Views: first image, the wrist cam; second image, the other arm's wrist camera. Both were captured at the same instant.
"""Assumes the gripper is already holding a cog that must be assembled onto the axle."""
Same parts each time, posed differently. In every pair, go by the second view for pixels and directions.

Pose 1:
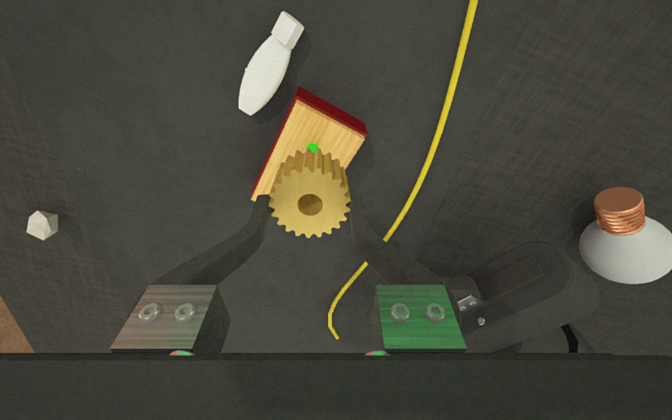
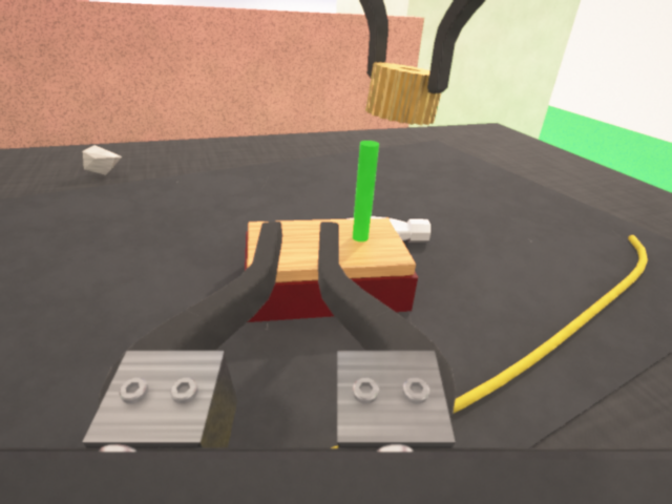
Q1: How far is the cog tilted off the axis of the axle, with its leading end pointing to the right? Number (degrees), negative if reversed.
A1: -4.9
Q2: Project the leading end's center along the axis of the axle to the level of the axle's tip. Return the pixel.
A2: (396, 141)

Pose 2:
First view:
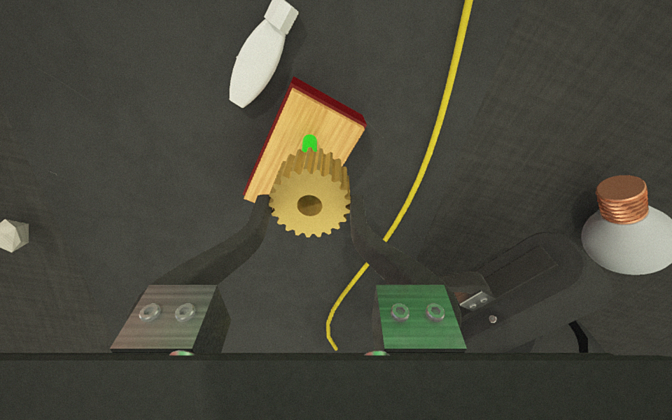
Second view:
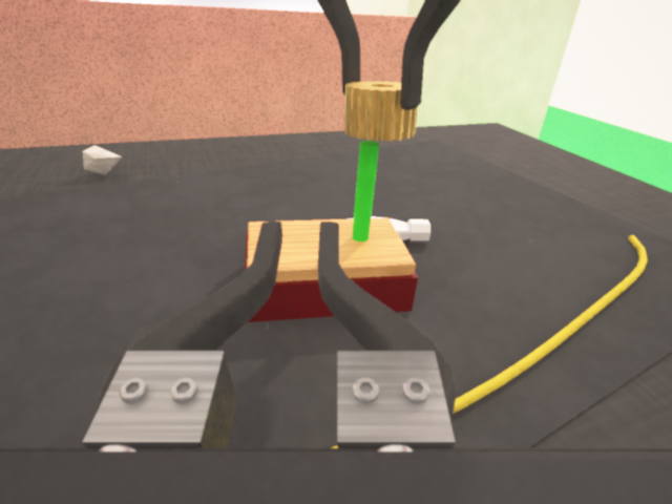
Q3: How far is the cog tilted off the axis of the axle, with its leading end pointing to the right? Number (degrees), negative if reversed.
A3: 2.7
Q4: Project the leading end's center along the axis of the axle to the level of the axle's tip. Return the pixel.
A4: (378, 144)

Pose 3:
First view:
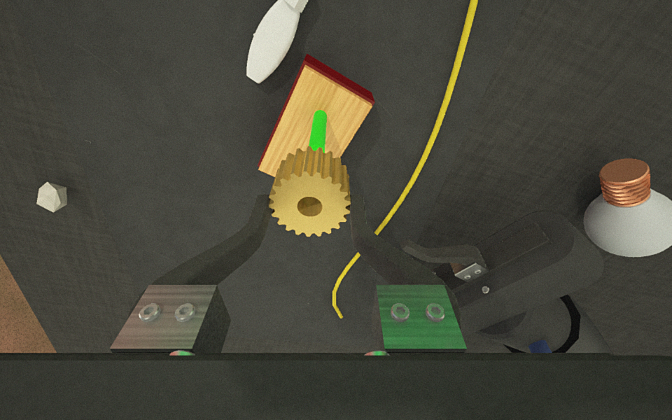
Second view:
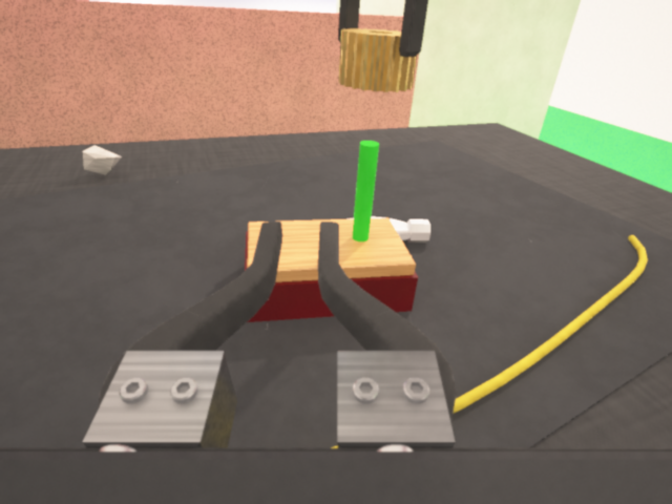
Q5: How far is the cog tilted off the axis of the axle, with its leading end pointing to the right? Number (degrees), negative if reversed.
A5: 0.0
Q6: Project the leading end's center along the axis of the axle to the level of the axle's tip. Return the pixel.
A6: (369, 143)

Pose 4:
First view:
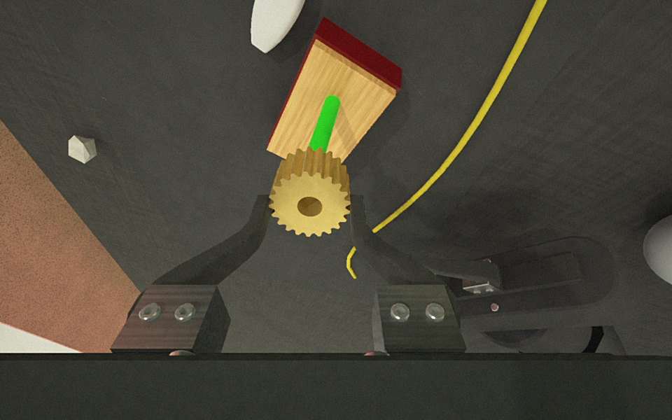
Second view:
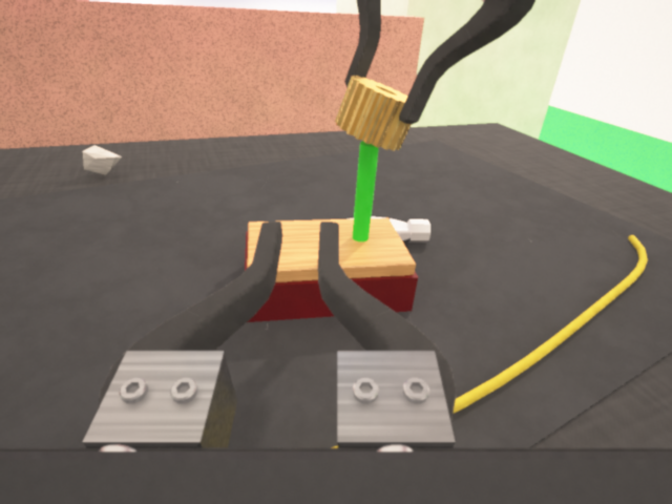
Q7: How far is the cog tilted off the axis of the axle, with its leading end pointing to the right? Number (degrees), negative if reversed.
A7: -17.4
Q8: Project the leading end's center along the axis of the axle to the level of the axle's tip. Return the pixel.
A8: (366, 145)

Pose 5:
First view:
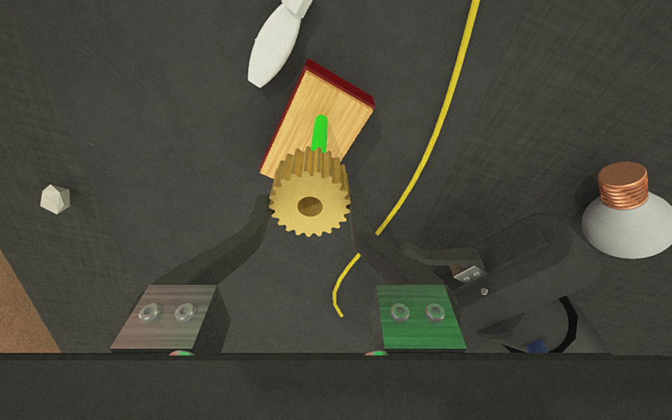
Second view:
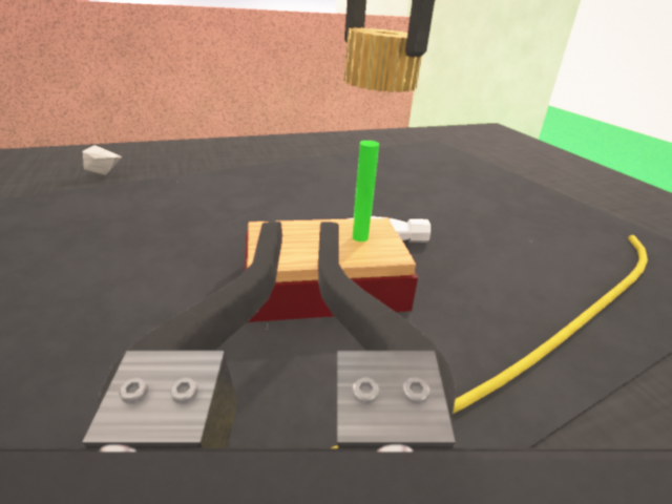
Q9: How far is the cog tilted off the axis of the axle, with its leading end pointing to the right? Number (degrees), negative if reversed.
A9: -1.7
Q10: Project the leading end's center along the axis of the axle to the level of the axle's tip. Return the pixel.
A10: (374, 141)

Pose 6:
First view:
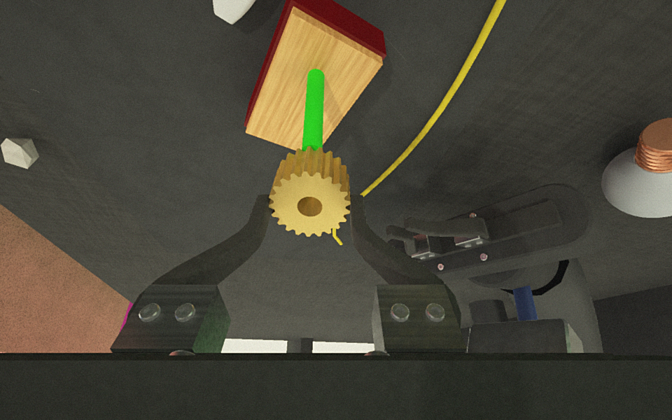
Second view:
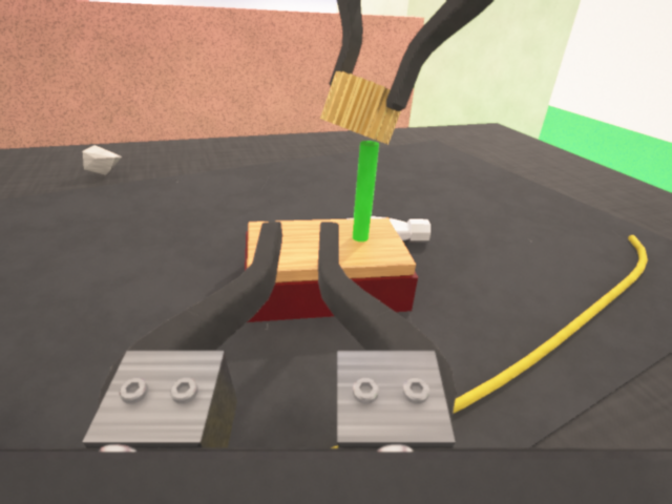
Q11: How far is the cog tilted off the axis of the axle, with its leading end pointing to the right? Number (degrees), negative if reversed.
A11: -15.8
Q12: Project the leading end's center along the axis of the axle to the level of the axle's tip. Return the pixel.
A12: (353, 146)
